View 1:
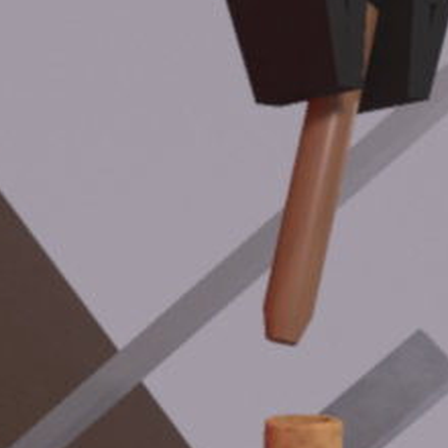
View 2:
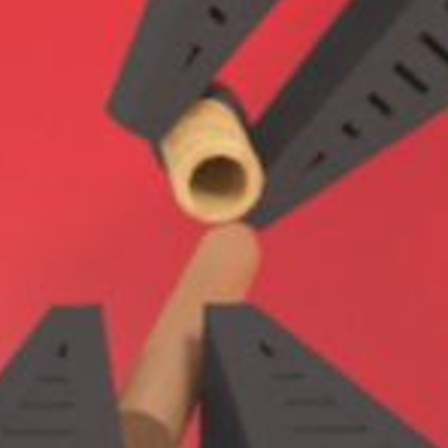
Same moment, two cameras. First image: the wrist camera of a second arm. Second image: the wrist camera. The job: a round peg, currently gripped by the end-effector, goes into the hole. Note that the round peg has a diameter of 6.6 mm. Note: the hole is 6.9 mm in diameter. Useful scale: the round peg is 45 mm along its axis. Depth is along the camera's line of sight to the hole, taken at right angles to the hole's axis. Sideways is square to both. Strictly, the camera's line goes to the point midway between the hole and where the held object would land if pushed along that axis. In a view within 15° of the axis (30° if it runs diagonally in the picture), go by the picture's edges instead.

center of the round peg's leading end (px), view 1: (281, 341)
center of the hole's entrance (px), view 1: (303, 419)
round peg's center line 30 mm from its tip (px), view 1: (329, 119)
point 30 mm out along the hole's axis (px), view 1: (306, 178)
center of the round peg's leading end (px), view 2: (235, 241)
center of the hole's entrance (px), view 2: (218, 183)
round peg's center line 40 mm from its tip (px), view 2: (150, 415)
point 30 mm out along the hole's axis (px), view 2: (257, 285)
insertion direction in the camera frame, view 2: [-0.01, -0.33, 0.94]
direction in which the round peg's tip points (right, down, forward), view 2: [0.30, -0.34, 0.89]
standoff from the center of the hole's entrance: 0.0098 m
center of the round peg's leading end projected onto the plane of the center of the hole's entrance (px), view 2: (224, 210)
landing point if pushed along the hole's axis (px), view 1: (280, 417)

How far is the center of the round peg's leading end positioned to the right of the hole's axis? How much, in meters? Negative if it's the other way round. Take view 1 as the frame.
-0.0029

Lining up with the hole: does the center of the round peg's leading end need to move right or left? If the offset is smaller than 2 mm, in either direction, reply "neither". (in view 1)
right

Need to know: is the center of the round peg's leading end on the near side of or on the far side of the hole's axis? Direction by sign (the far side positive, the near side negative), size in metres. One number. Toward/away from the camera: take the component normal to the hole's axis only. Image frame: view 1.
+0.0017

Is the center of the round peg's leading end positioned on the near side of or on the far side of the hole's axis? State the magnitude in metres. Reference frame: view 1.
far side, 0.0017 m

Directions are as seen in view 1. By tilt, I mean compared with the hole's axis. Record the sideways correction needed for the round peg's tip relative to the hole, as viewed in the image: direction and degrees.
Right, 11°

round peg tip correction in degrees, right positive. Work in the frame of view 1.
11

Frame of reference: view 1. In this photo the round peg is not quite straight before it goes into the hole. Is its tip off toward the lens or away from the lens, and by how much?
Toward the lens, 14°

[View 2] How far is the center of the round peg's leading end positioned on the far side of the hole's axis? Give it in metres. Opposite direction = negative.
+0.0034

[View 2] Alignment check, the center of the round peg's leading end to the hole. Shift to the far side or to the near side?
near side
